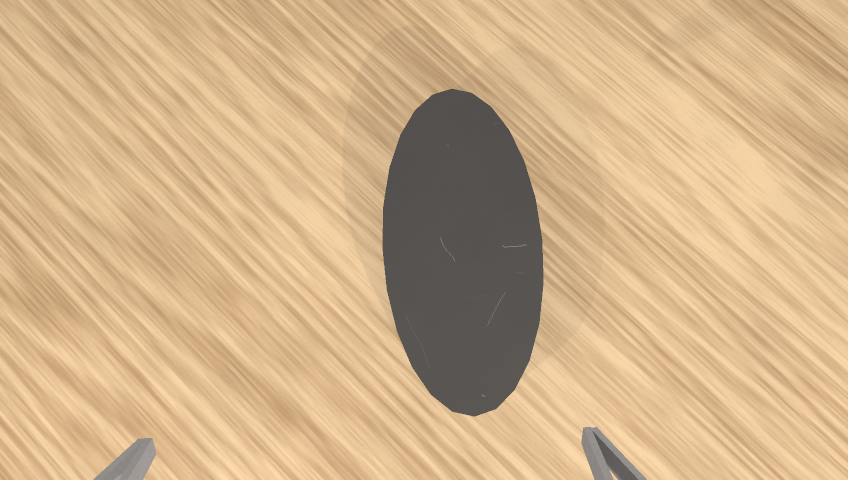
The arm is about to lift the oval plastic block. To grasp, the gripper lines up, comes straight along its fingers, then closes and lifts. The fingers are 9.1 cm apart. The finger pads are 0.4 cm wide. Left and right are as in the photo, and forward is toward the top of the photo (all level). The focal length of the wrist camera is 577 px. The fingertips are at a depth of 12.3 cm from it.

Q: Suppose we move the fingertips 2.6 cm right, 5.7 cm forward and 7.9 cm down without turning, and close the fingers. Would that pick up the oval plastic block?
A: Yes.

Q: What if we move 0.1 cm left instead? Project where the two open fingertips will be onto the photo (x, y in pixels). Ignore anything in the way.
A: [149, 445] and [577, 435]

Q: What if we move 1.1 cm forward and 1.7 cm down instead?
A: [189, 389] and [560, 381]
